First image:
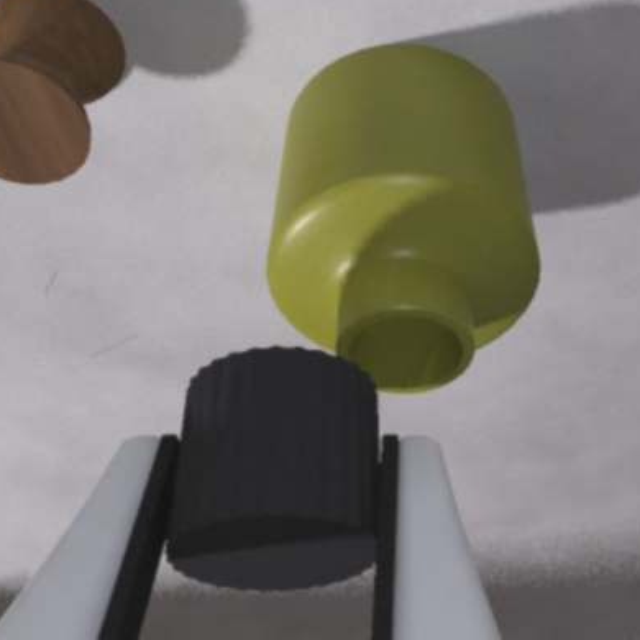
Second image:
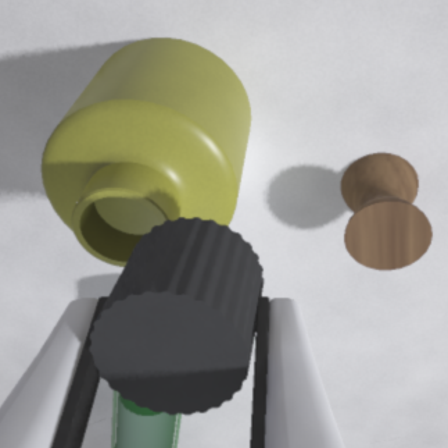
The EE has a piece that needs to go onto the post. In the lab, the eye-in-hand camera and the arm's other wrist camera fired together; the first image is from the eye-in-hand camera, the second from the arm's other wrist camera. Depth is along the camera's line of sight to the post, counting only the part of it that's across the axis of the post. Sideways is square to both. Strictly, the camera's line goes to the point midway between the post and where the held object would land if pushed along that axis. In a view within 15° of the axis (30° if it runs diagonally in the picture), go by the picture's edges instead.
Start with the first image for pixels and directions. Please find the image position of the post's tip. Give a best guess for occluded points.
(405,354)
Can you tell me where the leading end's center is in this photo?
(283,397)
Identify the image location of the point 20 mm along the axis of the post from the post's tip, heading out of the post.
(407,462)
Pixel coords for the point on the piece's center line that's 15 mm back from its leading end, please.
(279,493)
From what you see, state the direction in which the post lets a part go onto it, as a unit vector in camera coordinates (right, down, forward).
[-0.03, -0.69, 0.72]
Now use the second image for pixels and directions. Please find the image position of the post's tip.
(121,230)
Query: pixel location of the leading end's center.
(197,274)
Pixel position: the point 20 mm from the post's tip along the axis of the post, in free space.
(93,295)
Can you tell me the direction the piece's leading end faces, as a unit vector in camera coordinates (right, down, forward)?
[0.07, -0.43, 0.90]
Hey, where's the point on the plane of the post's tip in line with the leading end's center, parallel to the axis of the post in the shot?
(204,243)
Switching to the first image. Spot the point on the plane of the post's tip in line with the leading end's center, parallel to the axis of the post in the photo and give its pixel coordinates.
(289,344)
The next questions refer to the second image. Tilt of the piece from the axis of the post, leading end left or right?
right
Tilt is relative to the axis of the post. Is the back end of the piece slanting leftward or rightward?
It slants leftward.
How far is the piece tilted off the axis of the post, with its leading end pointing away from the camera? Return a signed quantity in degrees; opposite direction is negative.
5.4
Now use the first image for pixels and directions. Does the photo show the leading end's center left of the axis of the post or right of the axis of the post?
left
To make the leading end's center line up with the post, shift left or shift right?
right
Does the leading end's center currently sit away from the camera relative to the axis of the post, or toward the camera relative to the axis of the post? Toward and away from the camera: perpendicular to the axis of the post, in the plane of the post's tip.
toward
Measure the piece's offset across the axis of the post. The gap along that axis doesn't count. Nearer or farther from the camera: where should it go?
farther
